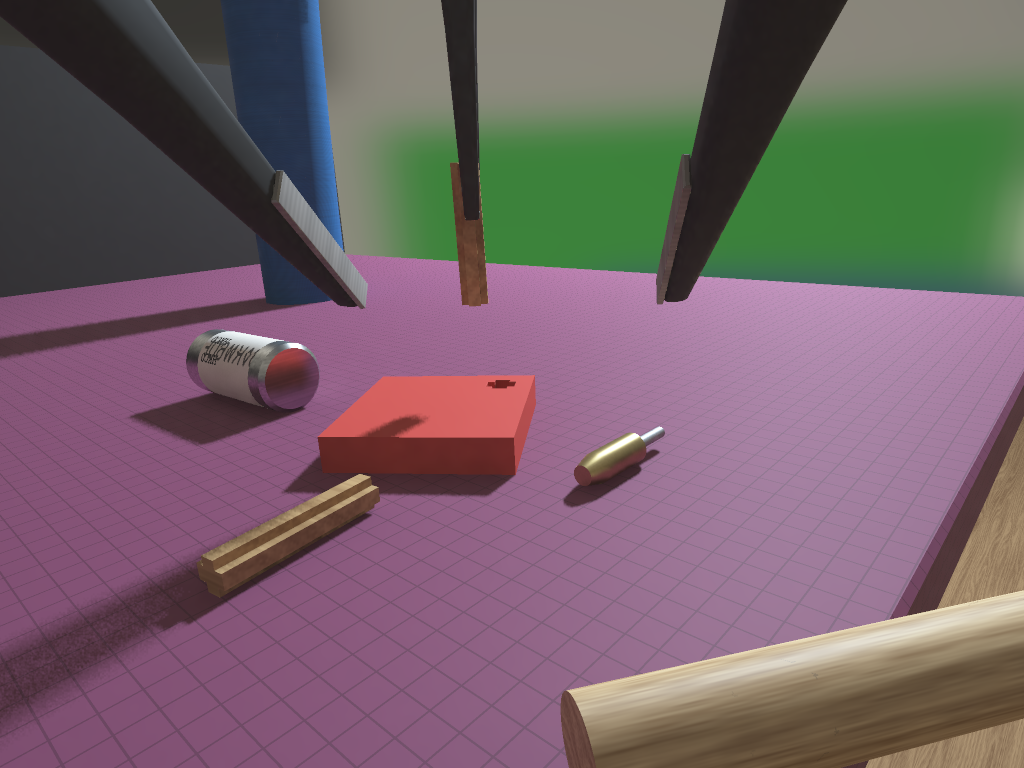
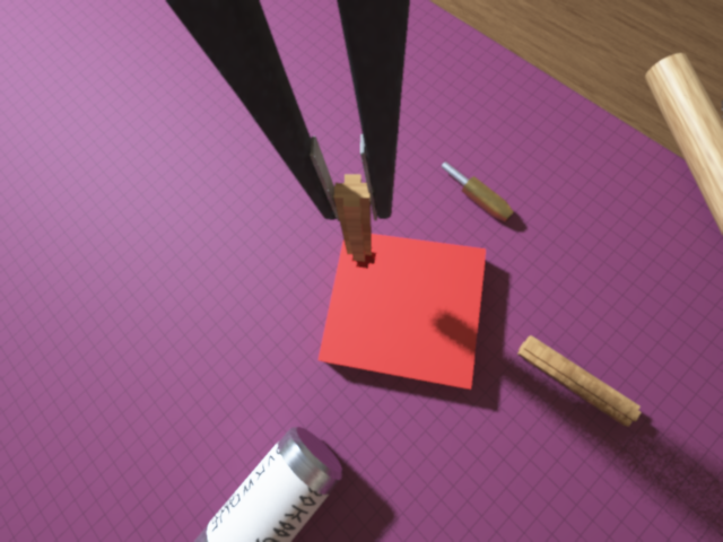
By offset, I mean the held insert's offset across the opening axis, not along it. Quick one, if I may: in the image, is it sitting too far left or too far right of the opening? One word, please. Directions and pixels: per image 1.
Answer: left
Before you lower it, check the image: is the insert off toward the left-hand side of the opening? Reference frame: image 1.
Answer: Yes
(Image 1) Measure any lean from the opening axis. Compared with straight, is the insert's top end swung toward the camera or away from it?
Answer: The top end is swung toward the camera.
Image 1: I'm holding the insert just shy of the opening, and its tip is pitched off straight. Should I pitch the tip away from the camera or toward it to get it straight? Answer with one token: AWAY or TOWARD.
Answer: TOWARD
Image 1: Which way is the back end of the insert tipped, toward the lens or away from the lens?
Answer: Toward the lens
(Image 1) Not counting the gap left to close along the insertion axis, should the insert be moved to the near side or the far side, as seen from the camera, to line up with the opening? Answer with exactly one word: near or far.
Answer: far
